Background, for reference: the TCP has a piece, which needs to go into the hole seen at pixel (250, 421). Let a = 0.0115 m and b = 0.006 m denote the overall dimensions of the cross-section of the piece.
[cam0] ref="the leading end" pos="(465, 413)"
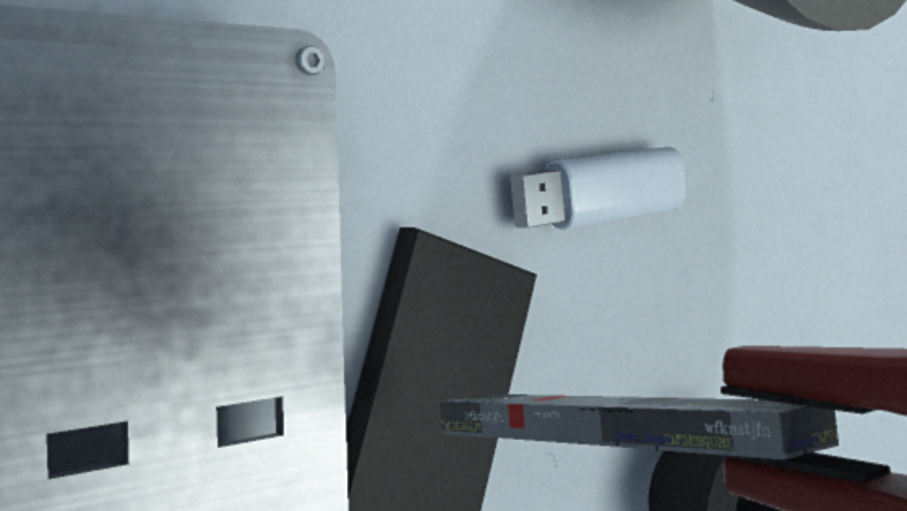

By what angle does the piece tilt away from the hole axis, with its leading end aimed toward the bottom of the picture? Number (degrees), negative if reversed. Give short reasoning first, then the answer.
Leading end at (465, 413)
50 mm back along its center line: (654, 422)
If it were straight, that would be at (667, 460)
The difference has a component of 32.3 px toward the top of the picture
At about 6.64 px/mm, that's 32.3 / 6.64 = 4.9 mm
Its rear end leans asin(4.9 / 50) = 6° that way, so its leading end points toward the bottom of the picture
Final answer: 6
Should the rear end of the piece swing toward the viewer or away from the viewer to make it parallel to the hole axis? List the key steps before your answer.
If it were straight, the piece would be seen about 39° from end-on
It's seen about 35° from end-on
Its rear end leans 39 - 35 = 4° toward the viewer, so its leading end points away from the viewer
Final answer: Away
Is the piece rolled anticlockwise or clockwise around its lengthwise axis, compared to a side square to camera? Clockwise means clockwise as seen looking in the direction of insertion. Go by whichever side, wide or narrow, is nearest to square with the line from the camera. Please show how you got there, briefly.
Across its leading end, its midline runs from (464, 397) to (467, 429)
Square to the camera, that would run from (466, 397) to (464, 429)
So it's rolled about 10° anticlockwise
Final answer: Anticlockwise
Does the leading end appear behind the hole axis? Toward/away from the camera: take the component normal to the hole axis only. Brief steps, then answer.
Leading end at (465, 413), hole at (250, 421)
Gap along the axis ≈ 8.2 mm
Pushed straight in, it lands at (439, 407)
Its miss has a component of 176.8 px away from the viewer
Scale that way ≈ 4.57 px/mm
Offset = 176.8 / 4.57 = 38.7 mm
Final answer: Yes
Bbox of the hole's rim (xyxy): [216, 396, 284, 448]
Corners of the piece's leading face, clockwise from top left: (438, 401), (488, 393), (491, 425), (441, 433)
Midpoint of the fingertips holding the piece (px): (734, 417)
